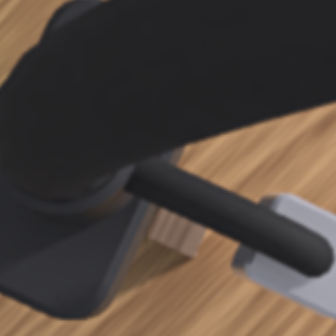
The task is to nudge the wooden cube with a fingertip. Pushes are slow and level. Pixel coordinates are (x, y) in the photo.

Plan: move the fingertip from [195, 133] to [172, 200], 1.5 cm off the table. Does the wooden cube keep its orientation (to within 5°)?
No.
